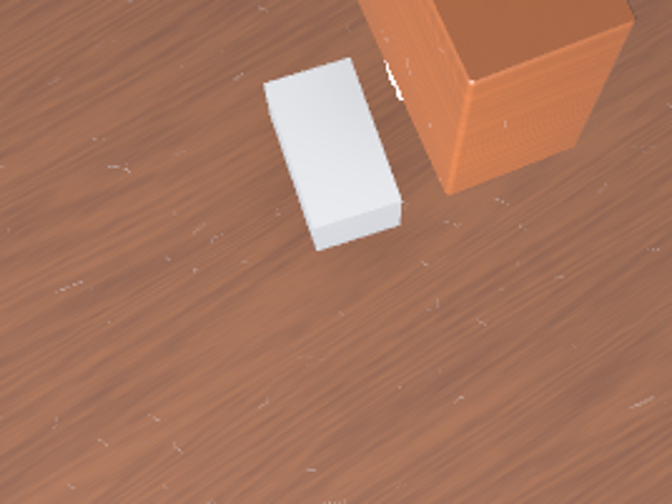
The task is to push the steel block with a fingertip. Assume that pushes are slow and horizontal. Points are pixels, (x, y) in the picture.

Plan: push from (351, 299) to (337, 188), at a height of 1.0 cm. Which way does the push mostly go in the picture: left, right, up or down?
up

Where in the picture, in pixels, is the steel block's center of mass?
(333, 155)

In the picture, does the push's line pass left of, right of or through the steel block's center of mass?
Through it

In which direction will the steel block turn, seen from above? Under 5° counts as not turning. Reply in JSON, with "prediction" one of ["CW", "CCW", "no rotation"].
{"prediction": "no rotation"}
